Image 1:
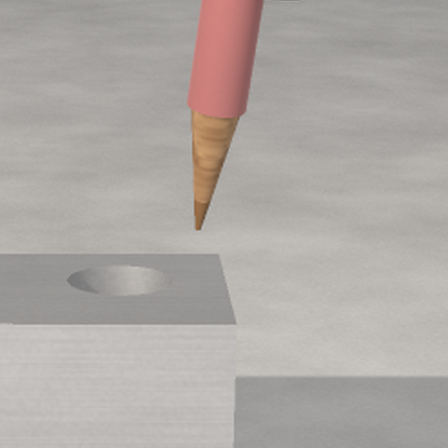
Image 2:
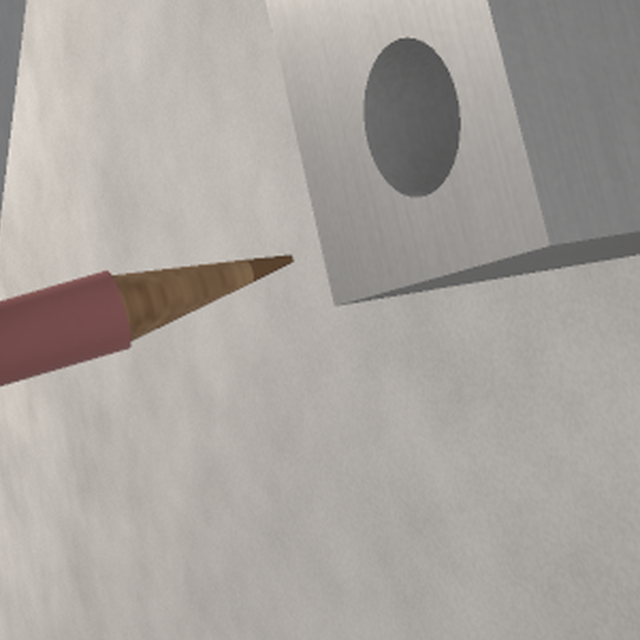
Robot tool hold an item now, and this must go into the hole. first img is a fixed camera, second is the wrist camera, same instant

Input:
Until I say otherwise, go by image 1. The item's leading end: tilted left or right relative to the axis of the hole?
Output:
left
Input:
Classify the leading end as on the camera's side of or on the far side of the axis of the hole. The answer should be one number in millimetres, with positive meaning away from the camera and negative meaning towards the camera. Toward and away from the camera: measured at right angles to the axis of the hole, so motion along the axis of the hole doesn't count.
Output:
-9.8
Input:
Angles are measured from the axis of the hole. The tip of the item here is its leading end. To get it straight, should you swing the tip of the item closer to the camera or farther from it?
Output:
closer
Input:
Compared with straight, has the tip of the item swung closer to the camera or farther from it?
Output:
farther
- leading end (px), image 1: (197, 229)
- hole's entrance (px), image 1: (120, 280)
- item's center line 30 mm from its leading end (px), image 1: (226, 42)
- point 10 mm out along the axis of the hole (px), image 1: (120, 219)
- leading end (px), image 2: (292, 258)
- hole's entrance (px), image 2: (408, 118)
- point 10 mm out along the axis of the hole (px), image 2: (324, 129)
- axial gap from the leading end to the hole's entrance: 11.1 mm
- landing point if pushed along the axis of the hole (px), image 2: (381, 244)
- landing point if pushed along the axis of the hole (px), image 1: (196, 299)
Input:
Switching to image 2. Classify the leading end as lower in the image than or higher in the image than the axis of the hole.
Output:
lower
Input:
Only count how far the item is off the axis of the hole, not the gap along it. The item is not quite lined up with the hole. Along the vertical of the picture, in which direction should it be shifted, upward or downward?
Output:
Upward
